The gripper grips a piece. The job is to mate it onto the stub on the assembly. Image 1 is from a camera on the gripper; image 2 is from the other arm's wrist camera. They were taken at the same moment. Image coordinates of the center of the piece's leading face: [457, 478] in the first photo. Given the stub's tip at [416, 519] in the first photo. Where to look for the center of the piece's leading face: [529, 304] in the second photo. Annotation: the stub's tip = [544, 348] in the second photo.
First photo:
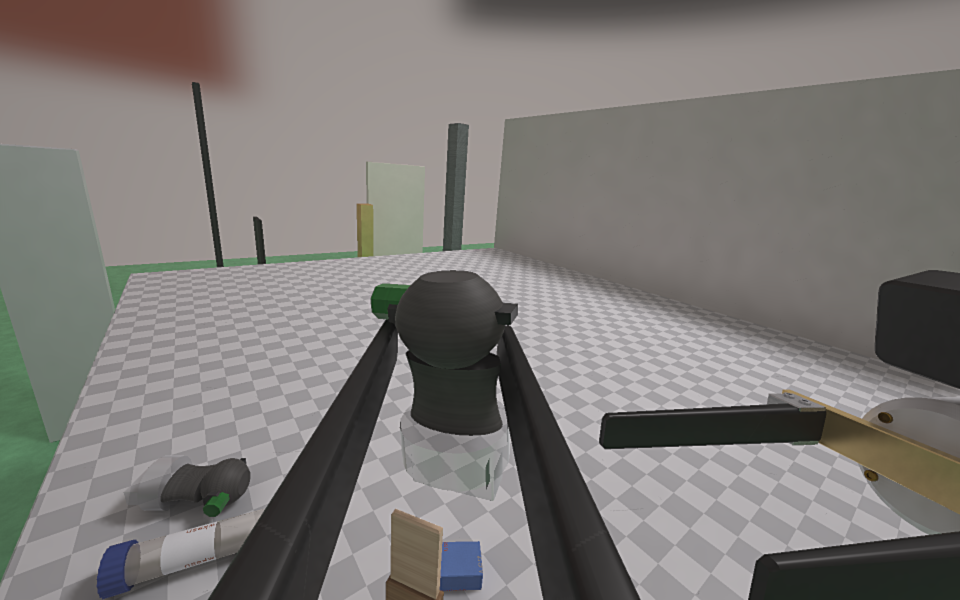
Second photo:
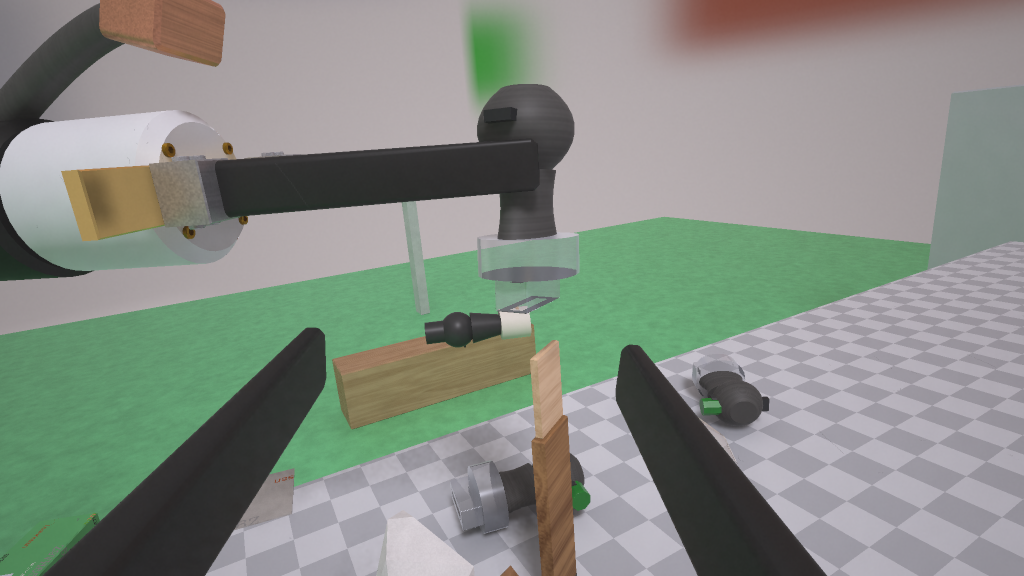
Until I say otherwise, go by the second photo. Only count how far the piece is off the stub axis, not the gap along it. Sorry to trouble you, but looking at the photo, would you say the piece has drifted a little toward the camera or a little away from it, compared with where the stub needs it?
toward
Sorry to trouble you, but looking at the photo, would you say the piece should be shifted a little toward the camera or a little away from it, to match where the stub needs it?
away
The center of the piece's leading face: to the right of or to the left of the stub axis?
Left
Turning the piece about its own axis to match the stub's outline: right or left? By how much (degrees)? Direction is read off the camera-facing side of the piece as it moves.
1.3 degrees left
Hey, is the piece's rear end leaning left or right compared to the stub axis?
Right
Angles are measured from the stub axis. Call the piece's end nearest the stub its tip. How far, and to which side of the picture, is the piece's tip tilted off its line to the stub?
2.8° to the left
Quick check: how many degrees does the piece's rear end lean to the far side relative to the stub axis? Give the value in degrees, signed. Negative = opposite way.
5.2
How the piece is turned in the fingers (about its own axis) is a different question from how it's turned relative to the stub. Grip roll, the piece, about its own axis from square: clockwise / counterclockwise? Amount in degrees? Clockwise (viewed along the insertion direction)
21.6 degrees clockwise
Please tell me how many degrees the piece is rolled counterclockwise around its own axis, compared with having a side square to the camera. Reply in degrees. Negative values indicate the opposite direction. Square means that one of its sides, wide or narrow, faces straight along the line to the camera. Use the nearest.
-25.5
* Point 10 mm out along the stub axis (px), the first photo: [417, 499]
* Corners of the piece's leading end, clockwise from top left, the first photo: [427, 458], [503, 475], [493, 502], [412, 481]
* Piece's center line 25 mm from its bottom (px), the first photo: [455, 419]
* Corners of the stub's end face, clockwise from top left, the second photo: [532, 357], [552, 339], [556, 340], [536, 357]
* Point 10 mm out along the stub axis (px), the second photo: [543, 325]
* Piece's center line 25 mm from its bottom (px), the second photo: [528, 238]
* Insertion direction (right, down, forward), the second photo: [0.08, 0.96, 0.27]
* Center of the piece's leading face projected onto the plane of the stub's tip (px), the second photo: [533, 363]
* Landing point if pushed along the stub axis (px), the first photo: [454, 528]
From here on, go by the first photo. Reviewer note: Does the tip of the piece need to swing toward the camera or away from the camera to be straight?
The tip needs to swing 2.5° away from the camera.
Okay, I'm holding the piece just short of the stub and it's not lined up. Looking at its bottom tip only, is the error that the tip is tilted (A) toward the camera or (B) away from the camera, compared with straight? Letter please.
A
